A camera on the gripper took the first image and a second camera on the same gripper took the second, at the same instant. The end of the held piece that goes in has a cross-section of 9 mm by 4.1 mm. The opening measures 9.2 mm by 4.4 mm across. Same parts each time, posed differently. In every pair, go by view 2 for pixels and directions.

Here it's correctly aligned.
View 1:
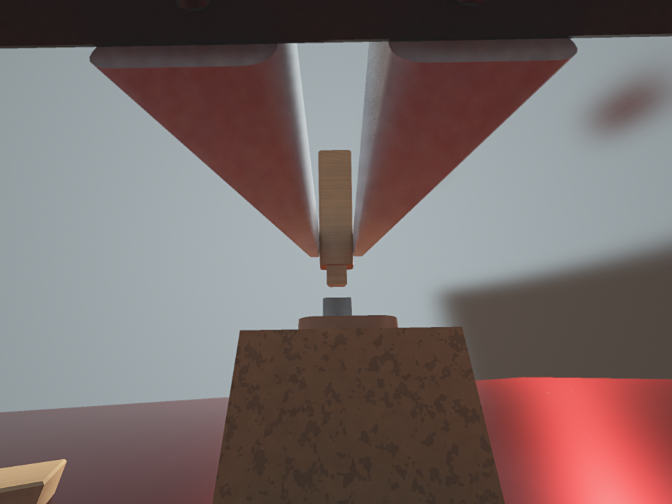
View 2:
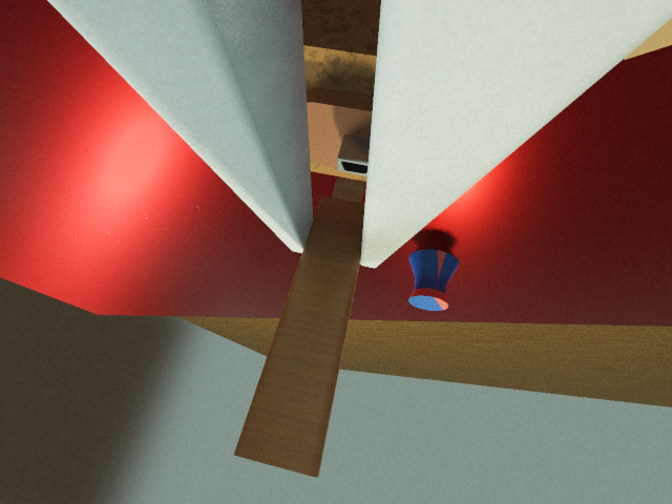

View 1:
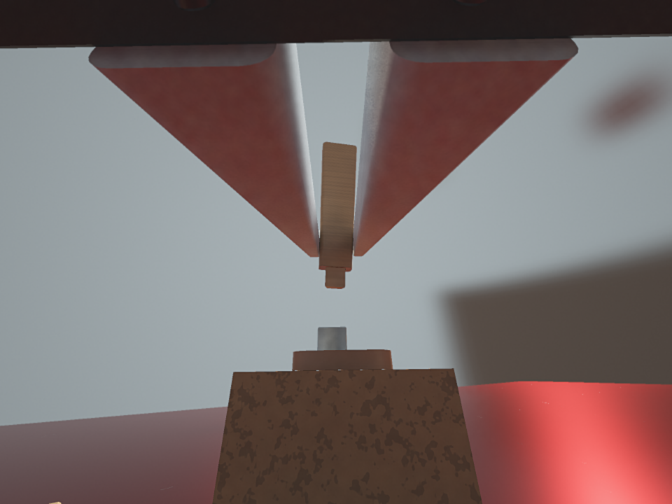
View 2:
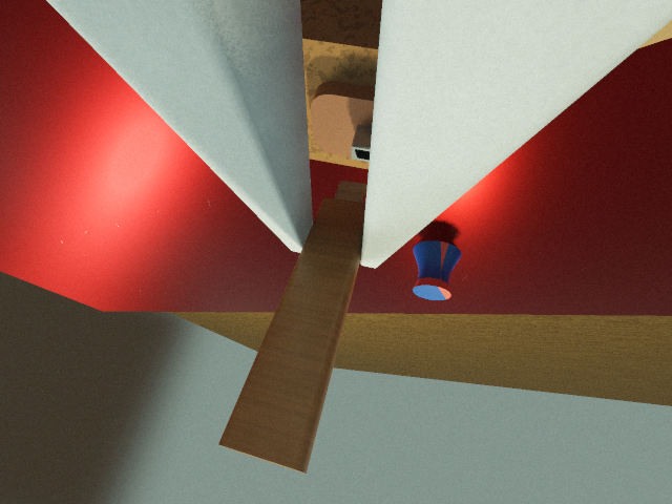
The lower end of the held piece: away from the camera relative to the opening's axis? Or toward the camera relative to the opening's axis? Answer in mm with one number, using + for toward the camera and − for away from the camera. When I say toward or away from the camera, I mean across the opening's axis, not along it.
3.9
